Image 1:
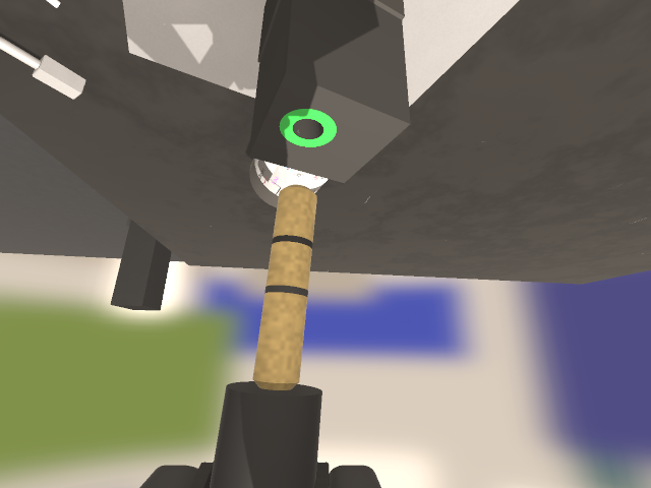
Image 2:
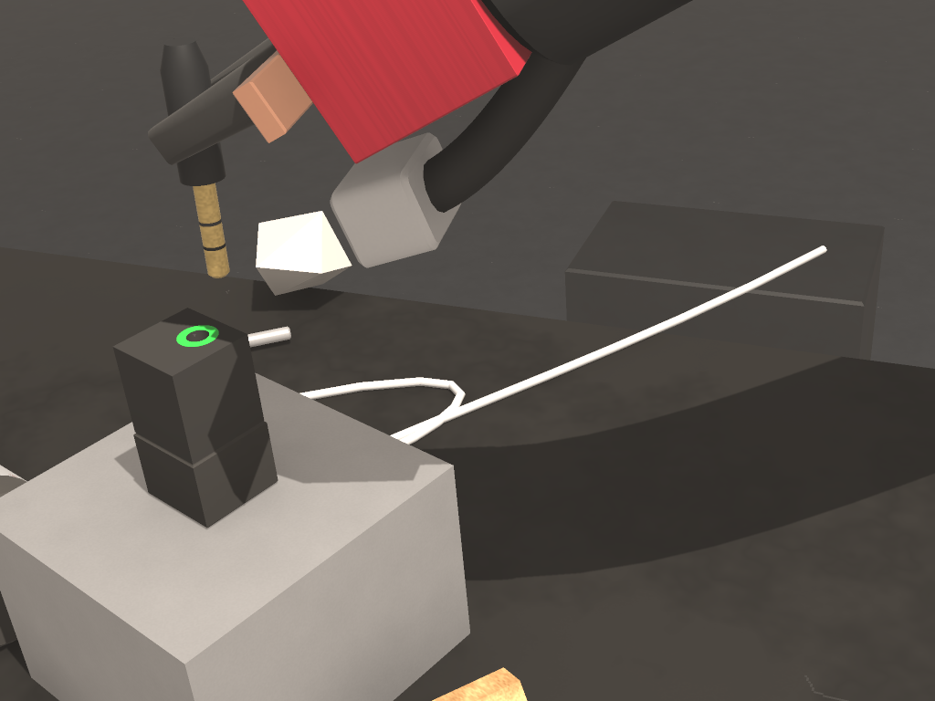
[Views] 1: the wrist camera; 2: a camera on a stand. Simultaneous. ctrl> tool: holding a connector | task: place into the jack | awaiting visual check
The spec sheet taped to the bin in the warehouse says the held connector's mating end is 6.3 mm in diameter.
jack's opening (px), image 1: (308, 129)
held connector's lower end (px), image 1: (298, 191)
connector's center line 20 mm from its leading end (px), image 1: (284, 313)
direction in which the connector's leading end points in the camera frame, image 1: [0.07, -0.95, 0.32]
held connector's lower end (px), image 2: (219, 275)
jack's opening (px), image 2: (197, 335)
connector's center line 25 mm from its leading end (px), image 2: (205, 194)
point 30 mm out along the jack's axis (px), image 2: (178, 247)
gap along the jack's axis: 21.6 mm
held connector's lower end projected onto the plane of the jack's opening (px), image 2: (232, 338)
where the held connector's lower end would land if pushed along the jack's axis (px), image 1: (304, 89)

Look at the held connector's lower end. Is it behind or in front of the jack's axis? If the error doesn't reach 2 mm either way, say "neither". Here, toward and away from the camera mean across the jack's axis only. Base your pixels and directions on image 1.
in front

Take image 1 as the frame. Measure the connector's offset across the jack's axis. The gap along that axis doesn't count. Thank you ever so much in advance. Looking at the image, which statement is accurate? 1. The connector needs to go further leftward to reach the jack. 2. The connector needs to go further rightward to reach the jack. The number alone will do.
2

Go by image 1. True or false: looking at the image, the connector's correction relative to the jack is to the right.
True

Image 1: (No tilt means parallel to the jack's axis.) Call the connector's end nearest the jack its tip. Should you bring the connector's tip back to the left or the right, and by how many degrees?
The left, 3°

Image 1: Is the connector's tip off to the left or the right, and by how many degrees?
The right, 3°

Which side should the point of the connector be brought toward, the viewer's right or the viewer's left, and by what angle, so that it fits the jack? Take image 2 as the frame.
The viewer's right, 2°

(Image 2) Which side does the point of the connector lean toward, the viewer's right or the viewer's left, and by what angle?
The viewer's left, 2°
